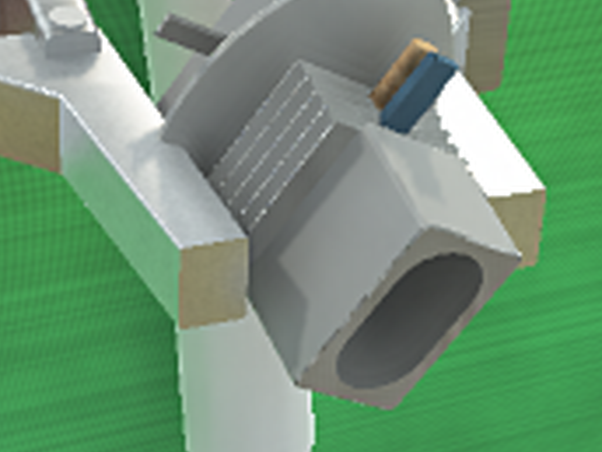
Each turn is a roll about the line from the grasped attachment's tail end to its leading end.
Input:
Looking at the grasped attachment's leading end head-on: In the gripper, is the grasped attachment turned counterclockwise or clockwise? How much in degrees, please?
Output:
30° clockwise
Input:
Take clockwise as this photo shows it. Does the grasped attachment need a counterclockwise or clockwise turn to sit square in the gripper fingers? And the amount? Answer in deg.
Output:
30° counterclockwise
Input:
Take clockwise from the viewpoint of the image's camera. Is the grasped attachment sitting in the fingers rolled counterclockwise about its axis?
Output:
No
